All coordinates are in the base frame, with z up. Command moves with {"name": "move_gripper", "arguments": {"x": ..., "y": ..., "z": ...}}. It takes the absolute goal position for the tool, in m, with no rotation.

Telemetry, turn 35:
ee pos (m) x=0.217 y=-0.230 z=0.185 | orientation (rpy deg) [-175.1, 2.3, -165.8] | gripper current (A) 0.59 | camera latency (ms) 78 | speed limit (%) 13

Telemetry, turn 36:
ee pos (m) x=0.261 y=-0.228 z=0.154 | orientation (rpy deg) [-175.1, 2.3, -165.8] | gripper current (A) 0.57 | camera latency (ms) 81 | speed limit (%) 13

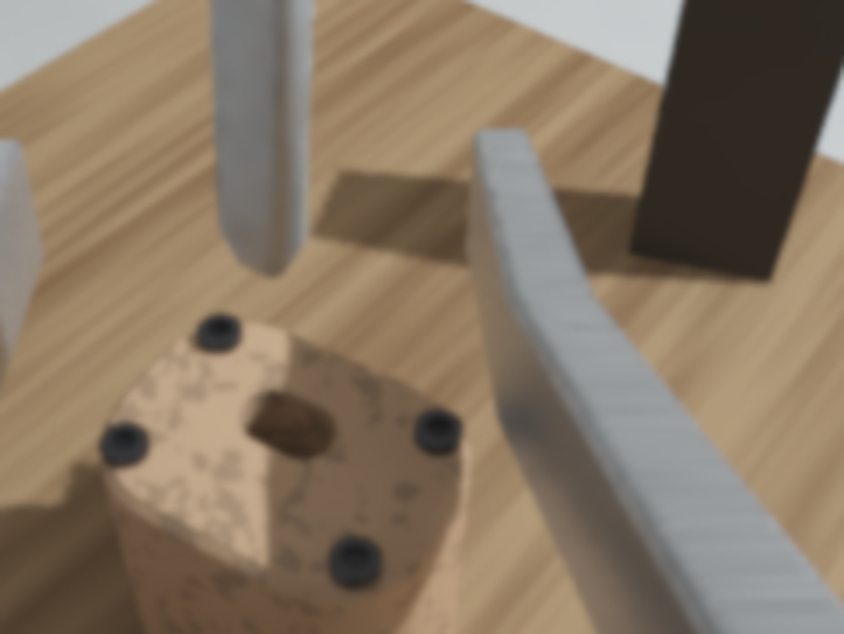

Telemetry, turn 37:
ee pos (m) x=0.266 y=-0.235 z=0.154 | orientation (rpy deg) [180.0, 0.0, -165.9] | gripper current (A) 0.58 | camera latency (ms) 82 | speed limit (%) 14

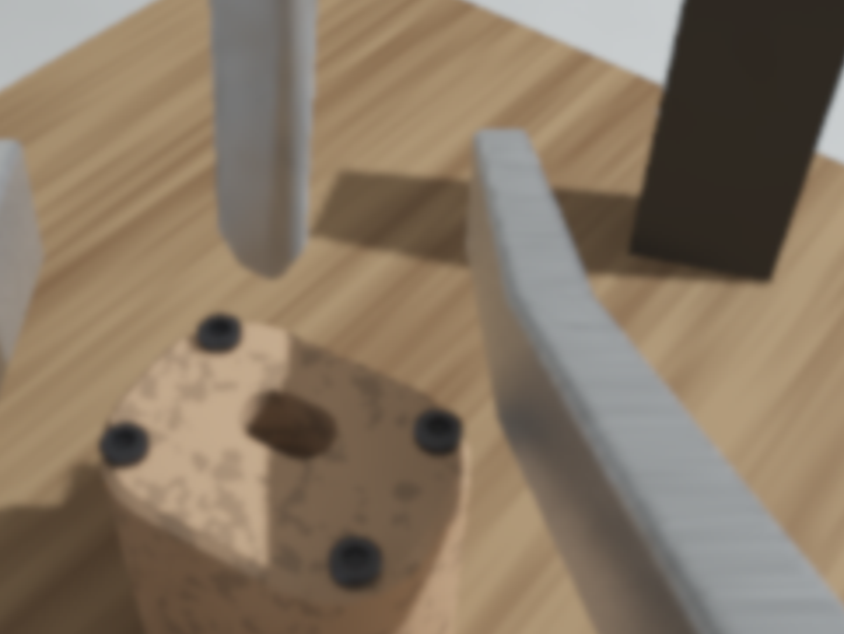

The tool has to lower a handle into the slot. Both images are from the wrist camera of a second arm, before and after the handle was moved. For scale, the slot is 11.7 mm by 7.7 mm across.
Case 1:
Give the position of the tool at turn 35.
x=0.217 y=-0.230 z=0.185
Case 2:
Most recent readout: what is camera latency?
82 ms
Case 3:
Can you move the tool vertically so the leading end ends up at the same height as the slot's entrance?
{"name": "move_gripper", "arguments": {"x": 0.266, "y": -0.235, "z": 0.126}}
